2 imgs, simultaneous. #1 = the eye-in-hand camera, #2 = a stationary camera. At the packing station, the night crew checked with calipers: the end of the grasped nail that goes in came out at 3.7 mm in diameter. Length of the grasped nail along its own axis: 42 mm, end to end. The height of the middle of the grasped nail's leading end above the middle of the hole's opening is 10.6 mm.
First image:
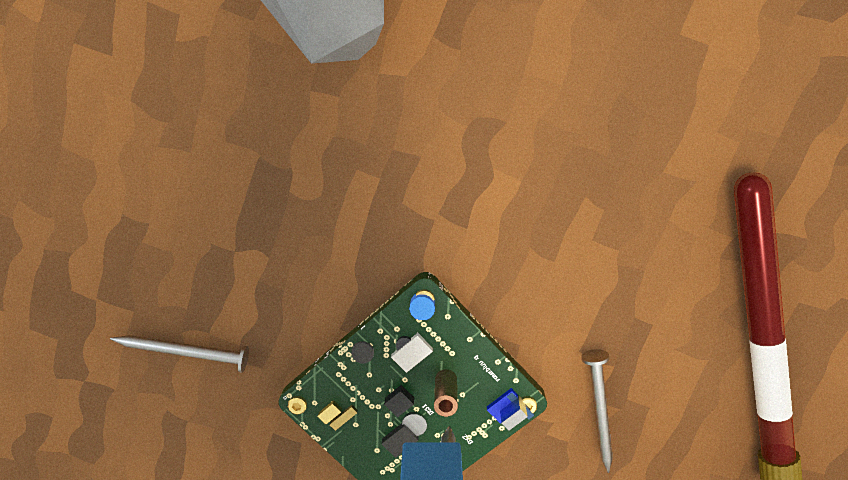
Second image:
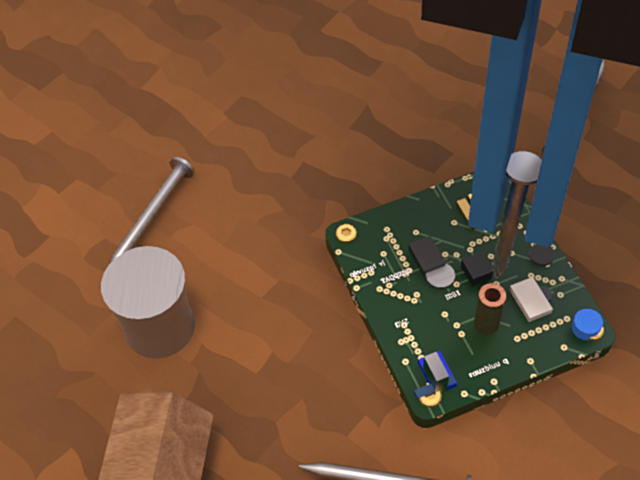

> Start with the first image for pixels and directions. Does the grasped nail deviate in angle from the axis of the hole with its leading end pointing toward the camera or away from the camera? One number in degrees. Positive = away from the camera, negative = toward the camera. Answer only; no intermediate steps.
1
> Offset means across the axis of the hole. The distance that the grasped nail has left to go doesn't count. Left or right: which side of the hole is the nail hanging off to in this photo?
right
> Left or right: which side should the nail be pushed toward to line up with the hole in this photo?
left
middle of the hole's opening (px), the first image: (445, 406)
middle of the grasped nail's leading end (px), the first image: (449, 426)
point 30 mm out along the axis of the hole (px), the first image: (444, 472)
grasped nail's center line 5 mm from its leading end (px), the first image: (448, 437)
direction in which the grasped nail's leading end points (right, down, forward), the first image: [0.09, -0.28, 0.95]
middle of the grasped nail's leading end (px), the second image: (496, 277)
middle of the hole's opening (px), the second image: (492, 295)
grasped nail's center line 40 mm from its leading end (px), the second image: (523, 173)
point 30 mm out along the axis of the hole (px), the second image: (506, 229)
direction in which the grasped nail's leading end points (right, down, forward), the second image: [0.01, 0.58, 0.82]
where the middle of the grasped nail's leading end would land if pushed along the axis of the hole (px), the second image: (492, 298)
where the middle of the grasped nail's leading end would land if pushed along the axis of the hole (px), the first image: (449, 405)
